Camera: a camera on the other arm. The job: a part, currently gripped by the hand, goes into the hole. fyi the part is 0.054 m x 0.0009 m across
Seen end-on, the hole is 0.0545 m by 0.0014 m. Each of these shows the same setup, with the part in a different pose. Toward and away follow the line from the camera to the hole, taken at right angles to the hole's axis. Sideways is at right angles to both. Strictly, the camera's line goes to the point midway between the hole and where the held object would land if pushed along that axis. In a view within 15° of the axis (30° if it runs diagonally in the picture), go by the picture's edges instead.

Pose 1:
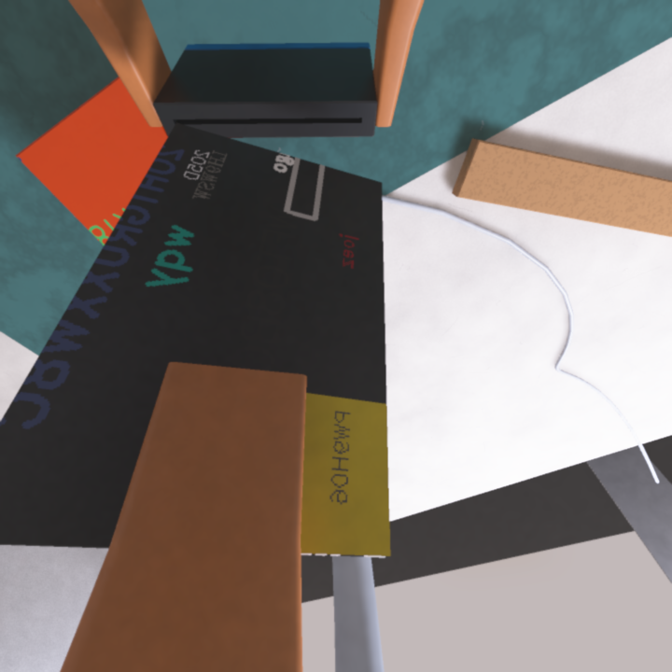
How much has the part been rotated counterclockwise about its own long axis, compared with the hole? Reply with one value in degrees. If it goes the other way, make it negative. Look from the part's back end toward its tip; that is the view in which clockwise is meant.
-15

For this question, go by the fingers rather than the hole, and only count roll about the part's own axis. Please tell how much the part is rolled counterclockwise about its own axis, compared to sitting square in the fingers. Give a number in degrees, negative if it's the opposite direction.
0

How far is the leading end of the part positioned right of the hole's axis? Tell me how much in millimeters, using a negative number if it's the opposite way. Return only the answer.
6

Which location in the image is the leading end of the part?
(285, 155)

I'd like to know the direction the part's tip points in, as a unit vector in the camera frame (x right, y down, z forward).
[0.06, -0.87, 0.48]

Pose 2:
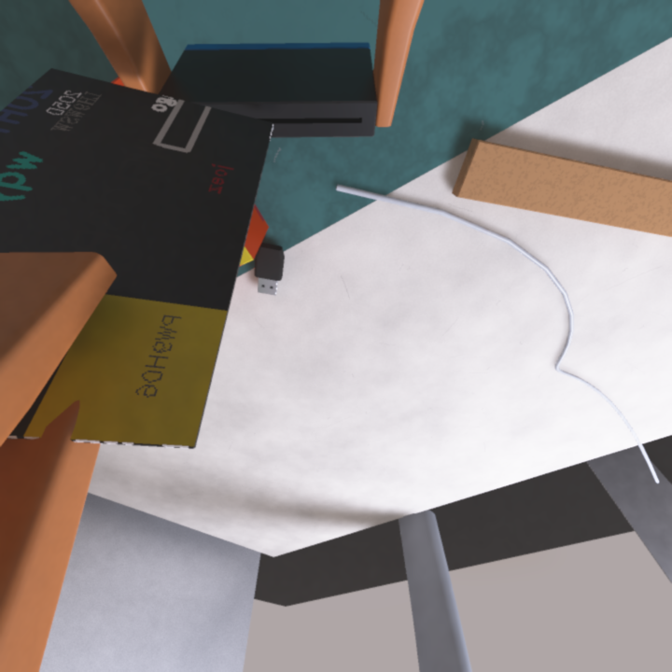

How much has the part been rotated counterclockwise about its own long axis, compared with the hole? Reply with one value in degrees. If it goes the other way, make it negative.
-13

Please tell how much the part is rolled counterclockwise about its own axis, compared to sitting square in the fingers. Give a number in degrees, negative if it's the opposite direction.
-13

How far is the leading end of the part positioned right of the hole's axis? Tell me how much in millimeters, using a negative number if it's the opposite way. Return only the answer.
-23

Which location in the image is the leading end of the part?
(169, 98)

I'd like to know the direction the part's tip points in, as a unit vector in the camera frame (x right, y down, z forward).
[0.02, -0.86, 0.50]

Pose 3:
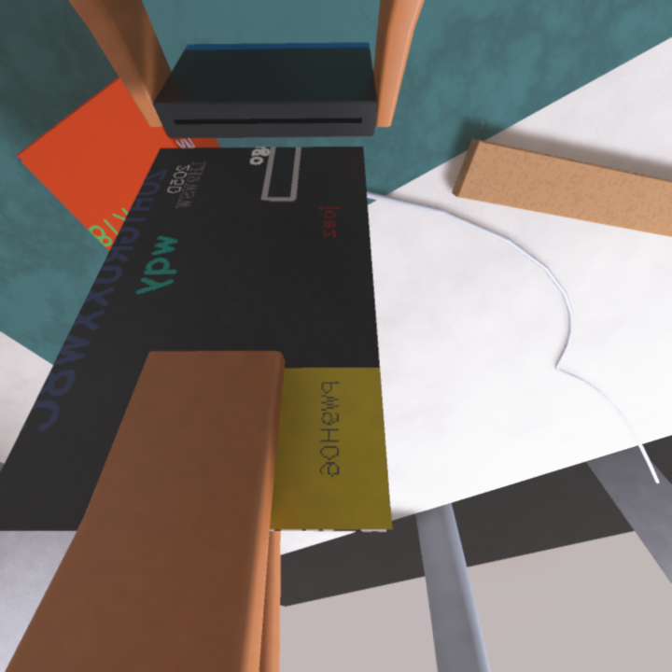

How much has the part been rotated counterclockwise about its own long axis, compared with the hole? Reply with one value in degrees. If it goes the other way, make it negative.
0

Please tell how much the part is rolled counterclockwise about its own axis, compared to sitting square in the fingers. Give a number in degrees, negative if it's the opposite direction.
0

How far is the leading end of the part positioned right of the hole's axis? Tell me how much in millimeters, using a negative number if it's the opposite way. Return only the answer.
0

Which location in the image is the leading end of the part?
(262, 148)

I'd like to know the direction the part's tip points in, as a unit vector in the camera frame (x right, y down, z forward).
[0.00, -0.87, 0.49]

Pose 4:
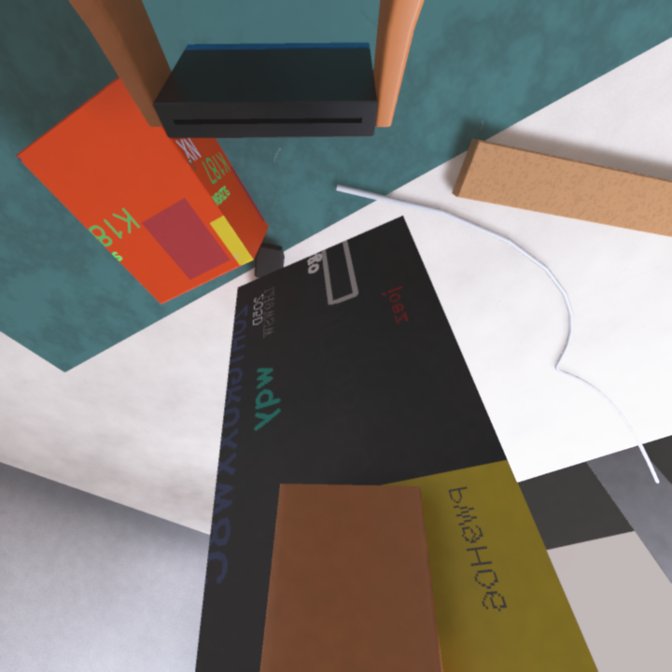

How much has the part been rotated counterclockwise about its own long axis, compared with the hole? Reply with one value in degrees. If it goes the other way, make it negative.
23

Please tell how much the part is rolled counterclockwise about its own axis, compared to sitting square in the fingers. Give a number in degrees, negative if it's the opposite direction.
22

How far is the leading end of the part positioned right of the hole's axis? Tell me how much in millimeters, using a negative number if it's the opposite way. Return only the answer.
18

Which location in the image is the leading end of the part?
(314, 254)

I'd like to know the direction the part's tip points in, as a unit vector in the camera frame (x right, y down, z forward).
[-0.11, -0.80, 0.59]

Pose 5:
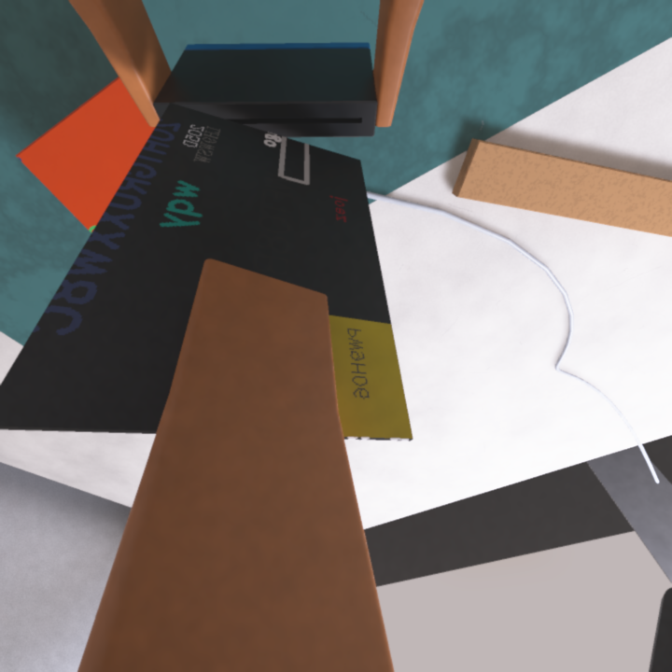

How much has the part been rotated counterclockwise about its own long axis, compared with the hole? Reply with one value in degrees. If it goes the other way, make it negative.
-18

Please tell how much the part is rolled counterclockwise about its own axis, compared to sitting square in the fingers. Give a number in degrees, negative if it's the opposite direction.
11

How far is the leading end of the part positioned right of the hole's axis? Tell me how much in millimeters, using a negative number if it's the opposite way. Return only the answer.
2

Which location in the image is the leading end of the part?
(273, 134)

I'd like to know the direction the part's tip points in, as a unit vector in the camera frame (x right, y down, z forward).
[-0.05, -0.83, 0.55]
